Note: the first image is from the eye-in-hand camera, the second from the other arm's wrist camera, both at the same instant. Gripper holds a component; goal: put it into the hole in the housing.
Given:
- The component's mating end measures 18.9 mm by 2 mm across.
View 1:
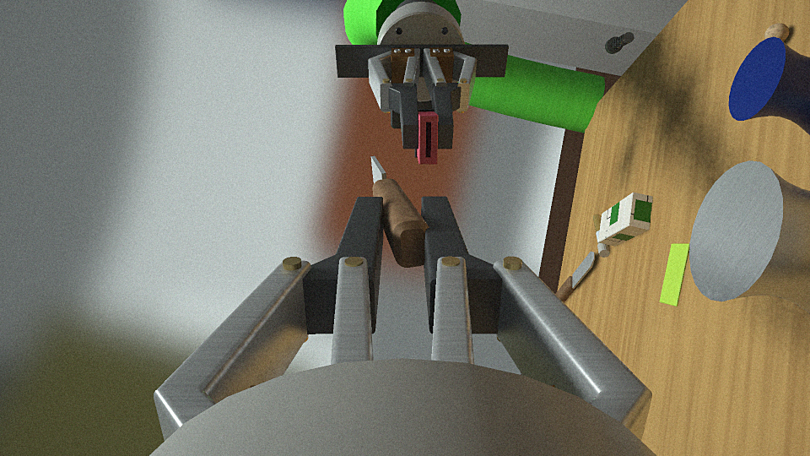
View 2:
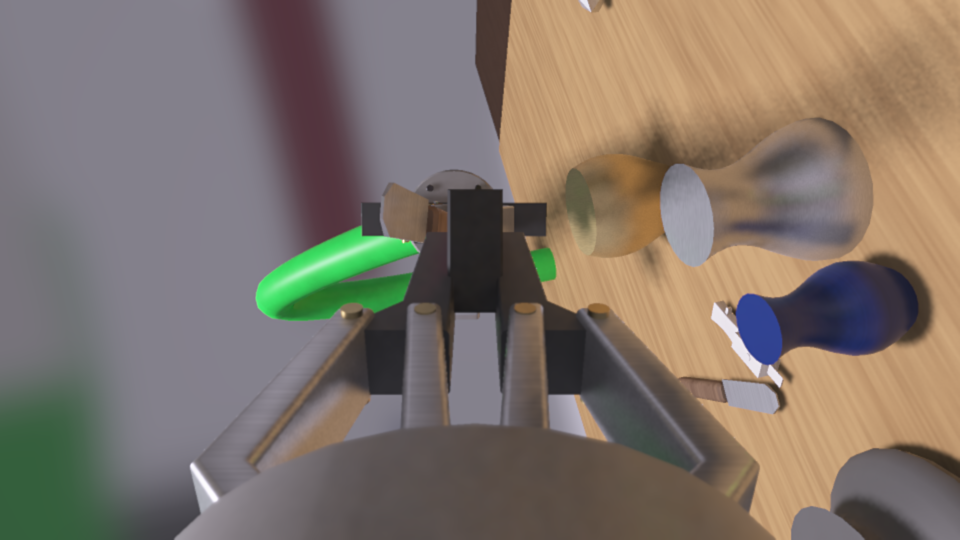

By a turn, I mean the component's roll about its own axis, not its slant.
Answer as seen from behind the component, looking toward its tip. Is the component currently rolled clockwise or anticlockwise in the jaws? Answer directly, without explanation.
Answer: Anticlockwise
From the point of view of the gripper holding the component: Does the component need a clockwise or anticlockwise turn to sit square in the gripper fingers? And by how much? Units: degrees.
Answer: Clockwise, 5°
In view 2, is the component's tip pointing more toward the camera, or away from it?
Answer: Toward
